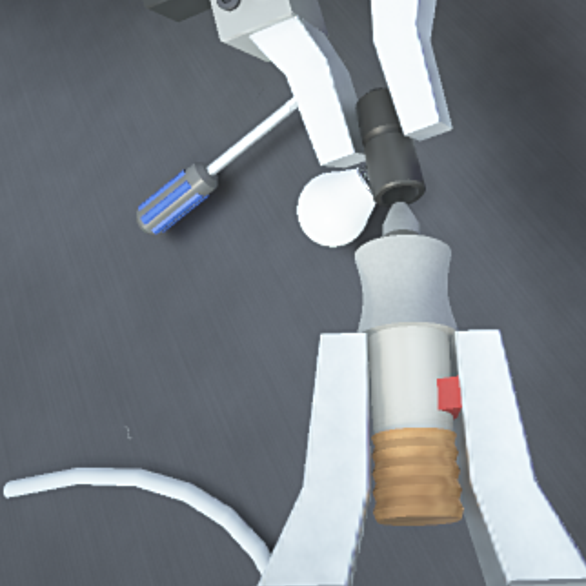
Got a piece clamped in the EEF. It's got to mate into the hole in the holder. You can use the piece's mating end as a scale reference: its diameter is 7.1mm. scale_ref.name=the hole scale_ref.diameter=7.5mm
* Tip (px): (399, 205)
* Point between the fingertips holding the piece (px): (408, 348)
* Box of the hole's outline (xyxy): [380, 185, 418, 205]
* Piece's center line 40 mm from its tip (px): (414, 443)
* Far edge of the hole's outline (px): (401, 204)
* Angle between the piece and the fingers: 0°
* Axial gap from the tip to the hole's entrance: 1.0 mm
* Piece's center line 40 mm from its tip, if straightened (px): (452, 439)
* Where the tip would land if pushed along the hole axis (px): (398, 200)

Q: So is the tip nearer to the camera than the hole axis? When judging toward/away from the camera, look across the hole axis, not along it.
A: No

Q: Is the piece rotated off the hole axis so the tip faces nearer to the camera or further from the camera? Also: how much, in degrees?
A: Further, 1°

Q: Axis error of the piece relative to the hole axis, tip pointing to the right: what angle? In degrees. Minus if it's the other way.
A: 8

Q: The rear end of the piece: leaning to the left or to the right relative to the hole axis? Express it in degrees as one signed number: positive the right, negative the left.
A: -8
